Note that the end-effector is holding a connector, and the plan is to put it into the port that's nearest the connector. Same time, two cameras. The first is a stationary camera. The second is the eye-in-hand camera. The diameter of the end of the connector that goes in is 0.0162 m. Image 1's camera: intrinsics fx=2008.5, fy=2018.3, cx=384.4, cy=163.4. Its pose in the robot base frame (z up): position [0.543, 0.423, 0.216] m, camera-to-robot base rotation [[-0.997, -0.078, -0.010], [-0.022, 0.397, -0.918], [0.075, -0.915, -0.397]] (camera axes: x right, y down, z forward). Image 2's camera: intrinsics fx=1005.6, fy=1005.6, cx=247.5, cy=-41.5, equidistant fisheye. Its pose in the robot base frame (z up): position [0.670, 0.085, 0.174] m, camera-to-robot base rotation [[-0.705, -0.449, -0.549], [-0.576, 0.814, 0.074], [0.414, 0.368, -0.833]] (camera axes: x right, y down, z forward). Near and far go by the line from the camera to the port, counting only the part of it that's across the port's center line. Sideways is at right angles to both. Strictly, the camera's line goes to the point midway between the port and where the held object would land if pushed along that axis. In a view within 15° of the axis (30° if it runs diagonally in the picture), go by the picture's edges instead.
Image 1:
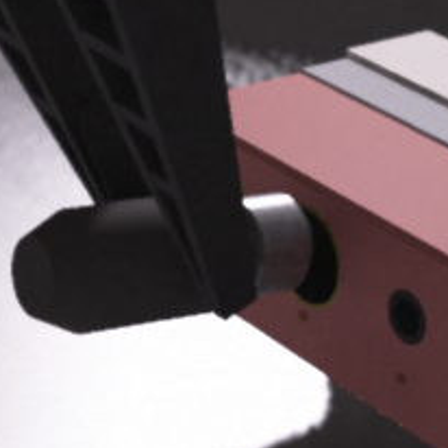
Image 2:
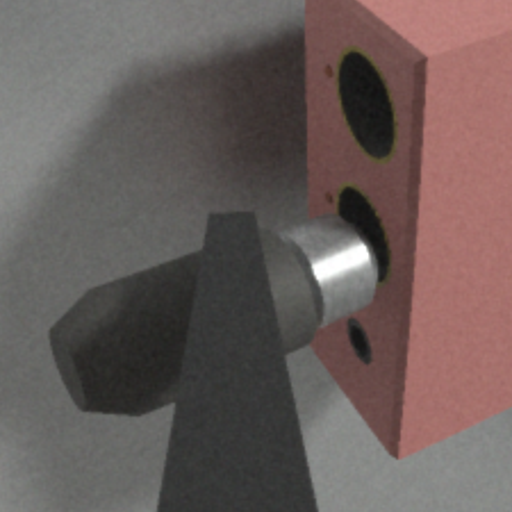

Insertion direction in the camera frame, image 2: [0.91, -0.21, 0.36]
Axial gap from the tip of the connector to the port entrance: 3 mm

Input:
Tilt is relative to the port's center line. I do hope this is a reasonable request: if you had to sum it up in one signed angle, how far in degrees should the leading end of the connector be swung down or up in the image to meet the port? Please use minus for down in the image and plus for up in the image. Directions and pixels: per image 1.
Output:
+7°

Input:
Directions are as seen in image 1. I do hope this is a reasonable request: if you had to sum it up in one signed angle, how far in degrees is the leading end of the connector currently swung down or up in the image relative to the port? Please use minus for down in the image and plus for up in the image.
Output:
-7°
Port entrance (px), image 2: [362, 234]

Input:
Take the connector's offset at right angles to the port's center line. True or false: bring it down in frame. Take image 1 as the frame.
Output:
True
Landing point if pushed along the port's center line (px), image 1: [308, 235]

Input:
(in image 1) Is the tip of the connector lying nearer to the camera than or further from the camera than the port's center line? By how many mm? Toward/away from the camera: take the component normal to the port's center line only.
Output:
2 mm nearer
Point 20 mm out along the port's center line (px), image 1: [210, 286]
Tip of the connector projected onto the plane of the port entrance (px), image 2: [375, 248]
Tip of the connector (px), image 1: [292, 240]
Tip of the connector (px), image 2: [356, 255]
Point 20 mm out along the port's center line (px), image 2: [249, 274]
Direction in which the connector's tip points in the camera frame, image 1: [0.77, -0.09, 0.63]
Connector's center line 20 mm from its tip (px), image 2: [246, 301]
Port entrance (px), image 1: [307, 256]
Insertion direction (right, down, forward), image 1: [0.75, -0.21, 0.62]

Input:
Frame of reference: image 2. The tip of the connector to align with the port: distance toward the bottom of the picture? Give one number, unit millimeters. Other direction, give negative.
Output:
-3
